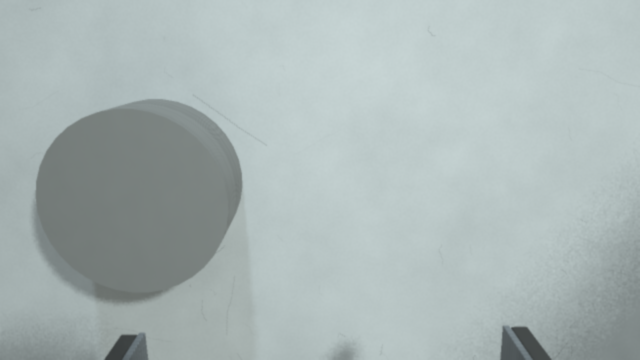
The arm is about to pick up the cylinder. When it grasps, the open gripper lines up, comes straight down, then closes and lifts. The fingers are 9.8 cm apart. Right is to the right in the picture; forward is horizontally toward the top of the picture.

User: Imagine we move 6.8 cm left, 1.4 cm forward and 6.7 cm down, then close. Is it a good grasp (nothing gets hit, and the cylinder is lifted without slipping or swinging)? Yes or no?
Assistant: Yes

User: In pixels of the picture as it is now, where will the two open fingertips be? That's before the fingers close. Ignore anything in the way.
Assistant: [26, 223] and [273, 218]

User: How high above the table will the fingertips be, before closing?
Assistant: 2.1 cm

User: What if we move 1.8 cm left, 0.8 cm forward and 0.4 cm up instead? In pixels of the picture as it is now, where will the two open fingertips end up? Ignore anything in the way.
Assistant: [73, 330] and [440, 323]

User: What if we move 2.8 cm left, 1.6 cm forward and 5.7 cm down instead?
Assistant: [117, 227] and [378, 221]

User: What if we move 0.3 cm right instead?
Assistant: [156, 349] and [510, 342]

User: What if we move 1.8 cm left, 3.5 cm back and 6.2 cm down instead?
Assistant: [158, 341] and [397, 336]

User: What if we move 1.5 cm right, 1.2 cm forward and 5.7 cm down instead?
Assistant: [234, 236] and [492, 231]
